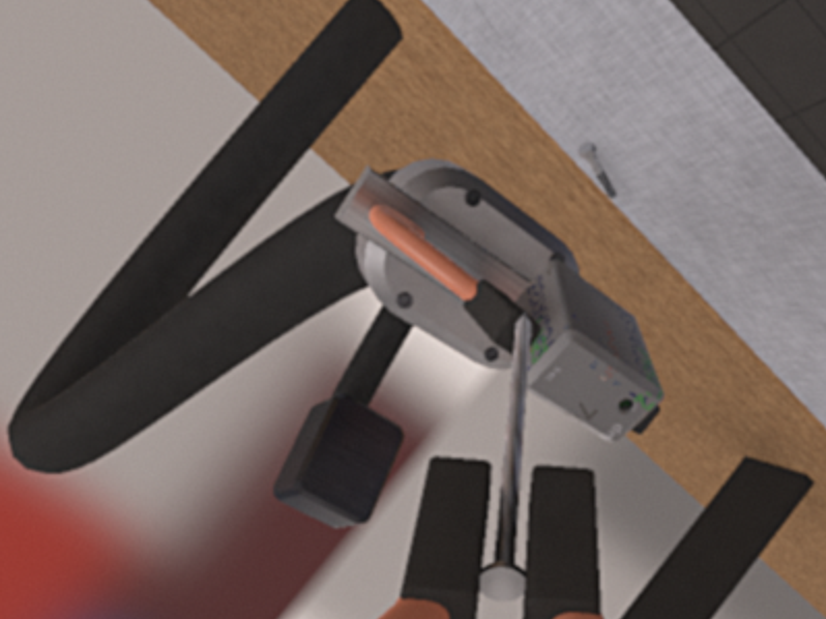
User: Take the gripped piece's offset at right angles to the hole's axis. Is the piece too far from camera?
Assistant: No
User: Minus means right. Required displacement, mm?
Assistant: -15.6 mm
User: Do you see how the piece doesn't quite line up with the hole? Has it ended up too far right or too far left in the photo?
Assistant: It's ended up too far left.
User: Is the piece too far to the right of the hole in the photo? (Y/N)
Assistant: N
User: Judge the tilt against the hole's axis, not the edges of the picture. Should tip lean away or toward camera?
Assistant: toward
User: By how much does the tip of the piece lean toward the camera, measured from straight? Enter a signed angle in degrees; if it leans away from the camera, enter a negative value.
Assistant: -3°
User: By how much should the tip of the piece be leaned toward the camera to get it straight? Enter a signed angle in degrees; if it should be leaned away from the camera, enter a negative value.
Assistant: 3°
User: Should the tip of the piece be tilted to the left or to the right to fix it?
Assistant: The tip should be tilted to the left.
